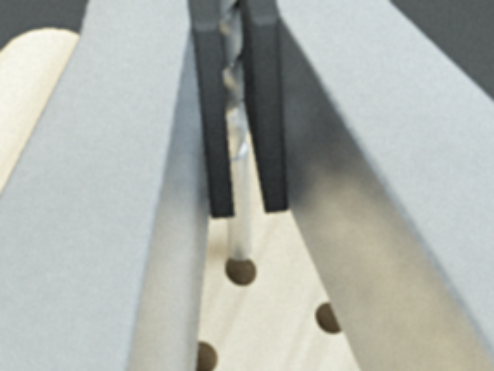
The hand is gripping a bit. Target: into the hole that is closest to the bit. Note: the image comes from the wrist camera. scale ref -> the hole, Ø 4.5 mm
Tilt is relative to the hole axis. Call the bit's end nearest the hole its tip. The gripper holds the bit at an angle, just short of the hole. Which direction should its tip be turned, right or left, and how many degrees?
Left, 16.5 degrees
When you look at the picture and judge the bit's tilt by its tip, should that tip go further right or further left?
The tip should go further left.
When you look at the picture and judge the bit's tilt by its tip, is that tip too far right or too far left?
The tip is too far right.
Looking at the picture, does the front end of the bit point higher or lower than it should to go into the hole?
lower
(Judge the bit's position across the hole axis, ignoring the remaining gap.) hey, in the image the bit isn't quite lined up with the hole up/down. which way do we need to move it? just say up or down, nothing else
down
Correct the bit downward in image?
Yes
